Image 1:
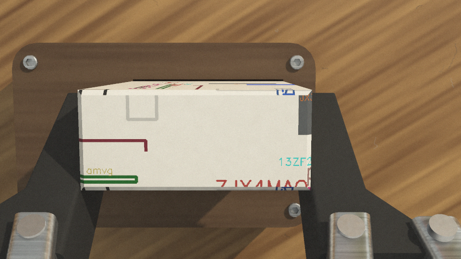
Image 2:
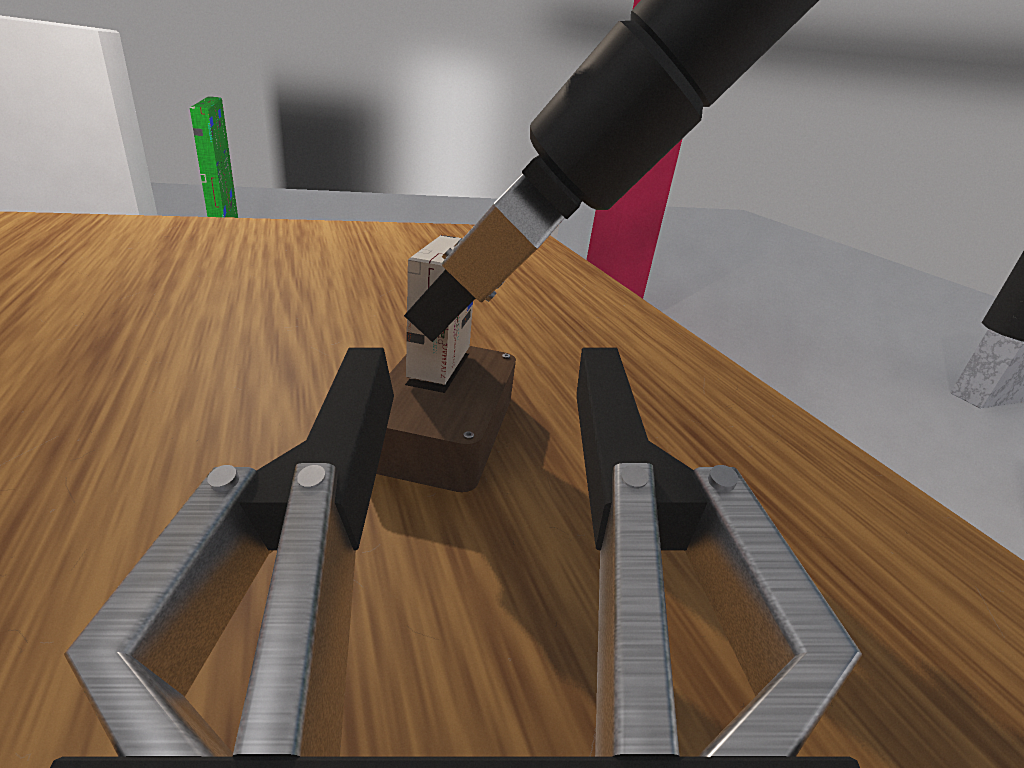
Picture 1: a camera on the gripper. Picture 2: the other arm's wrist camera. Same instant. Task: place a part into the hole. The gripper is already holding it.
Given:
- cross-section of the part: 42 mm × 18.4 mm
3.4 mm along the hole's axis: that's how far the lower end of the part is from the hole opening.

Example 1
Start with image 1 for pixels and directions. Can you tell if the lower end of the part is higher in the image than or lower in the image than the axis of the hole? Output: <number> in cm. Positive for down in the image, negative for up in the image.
0.0

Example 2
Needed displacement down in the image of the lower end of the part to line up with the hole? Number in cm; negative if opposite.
0.0

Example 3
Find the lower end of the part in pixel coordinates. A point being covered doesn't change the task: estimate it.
[207, 114]

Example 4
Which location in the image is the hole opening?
[208, 112]

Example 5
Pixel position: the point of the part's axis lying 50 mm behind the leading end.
[196, 137]

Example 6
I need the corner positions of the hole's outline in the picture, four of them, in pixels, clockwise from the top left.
[132, 79], [283, 79], [282, 145], [134, 145]

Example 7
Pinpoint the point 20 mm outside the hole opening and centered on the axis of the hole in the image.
[204, 119]

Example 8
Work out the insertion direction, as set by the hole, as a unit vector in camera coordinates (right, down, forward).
[0.00, -0.12, 0.99]

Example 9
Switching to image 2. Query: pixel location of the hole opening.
[439, 368]

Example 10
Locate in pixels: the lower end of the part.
[439, 362]

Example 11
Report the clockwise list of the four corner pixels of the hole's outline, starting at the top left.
[434, 346], [469, 353], [444, 393], [404, 385]

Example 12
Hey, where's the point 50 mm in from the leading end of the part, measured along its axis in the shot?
[444, 261]

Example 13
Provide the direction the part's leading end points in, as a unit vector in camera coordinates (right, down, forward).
[-0.11, 0.86, 0.49]

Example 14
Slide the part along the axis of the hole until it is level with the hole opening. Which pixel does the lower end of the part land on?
[439, 368]

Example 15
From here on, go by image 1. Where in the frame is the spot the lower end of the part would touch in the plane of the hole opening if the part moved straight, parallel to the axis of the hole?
[208, 113]

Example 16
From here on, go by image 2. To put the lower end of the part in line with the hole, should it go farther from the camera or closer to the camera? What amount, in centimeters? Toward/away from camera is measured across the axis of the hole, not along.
0.0 cm
